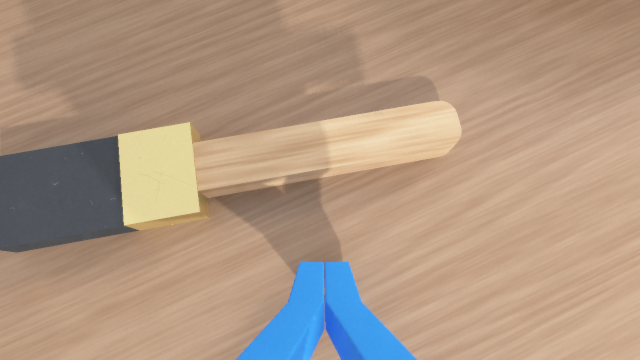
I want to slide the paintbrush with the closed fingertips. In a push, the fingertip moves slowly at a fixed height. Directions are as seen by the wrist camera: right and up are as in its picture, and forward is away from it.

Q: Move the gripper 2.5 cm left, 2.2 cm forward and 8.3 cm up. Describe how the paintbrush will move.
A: It slides, and turns counterclockwise by about 40° (seen from above).

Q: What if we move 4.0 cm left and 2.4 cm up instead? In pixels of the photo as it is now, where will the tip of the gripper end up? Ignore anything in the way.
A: [208, 204]

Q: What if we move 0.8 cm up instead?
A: [324, 251]
